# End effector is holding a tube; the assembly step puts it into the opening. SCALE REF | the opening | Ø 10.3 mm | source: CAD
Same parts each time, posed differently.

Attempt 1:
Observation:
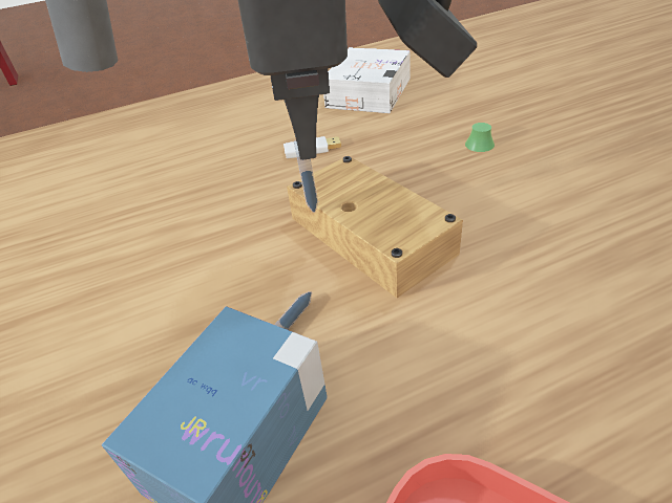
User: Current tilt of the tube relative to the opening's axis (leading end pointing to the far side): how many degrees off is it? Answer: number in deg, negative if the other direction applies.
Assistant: -8
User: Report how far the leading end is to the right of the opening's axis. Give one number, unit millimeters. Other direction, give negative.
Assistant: -23
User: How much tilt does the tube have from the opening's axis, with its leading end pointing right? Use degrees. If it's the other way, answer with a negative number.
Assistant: 3
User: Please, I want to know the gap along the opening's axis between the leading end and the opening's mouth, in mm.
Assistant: 0

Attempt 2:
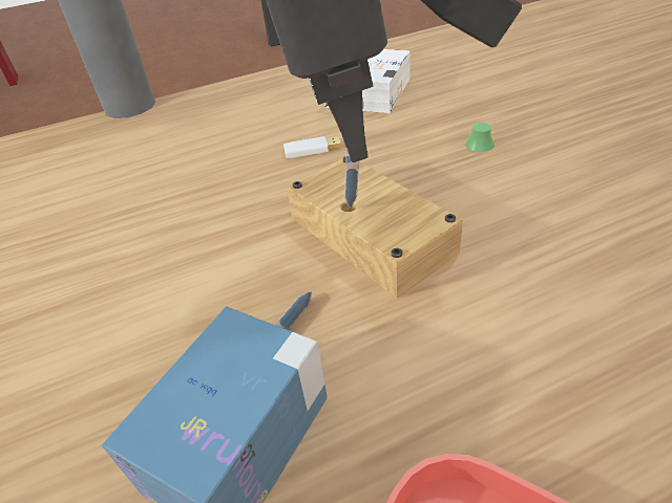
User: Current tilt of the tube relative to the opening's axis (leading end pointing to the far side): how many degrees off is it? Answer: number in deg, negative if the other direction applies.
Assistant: 6
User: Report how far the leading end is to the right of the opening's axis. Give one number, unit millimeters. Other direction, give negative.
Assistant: 1
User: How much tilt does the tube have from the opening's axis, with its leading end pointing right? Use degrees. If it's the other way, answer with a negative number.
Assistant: -6
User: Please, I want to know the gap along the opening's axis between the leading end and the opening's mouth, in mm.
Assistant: 3

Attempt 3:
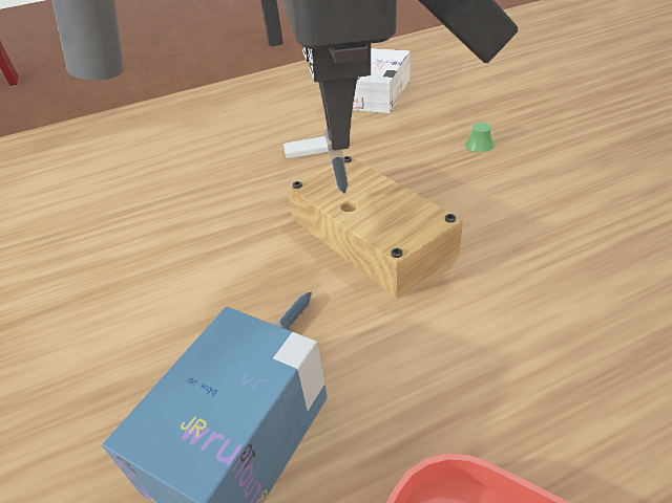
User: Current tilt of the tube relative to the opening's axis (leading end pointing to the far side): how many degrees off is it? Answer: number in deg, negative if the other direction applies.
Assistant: 9
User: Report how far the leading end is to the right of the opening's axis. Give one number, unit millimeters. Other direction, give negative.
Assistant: -2
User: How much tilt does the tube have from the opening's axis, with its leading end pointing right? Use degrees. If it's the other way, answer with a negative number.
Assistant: 5
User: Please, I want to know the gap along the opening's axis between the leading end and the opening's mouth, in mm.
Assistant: 8

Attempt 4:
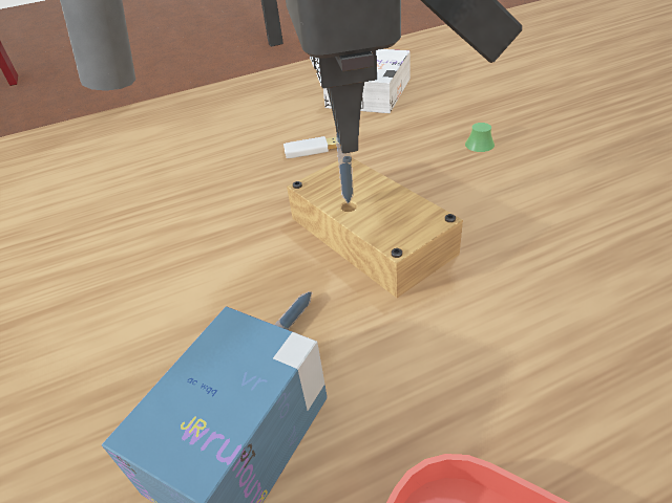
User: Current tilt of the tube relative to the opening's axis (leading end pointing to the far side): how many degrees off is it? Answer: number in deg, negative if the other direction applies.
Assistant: 0
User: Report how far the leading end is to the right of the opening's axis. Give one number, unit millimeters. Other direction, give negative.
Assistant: 0
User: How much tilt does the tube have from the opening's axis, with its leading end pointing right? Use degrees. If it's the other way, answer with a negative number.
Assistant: 0
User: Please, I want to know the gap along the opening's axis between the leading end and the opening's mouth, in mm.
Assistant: 3

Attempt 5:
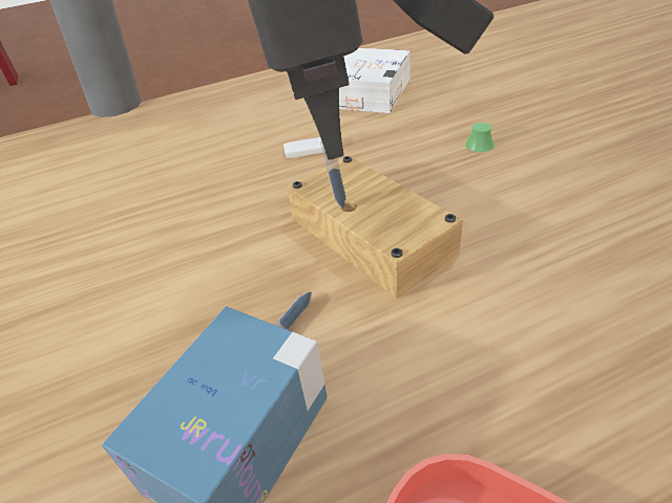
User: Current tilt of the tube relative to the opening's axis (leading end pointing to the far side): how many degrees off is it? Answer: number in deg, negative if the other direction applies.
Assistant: 0
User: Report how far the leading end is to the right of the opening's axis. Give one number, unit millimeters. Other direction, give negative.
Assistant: -4
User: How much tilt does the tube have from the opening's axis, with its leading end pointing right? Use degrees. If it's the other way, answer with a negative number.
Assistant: 7
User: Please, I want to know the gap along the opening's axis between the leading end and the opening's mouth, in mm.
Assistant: 0
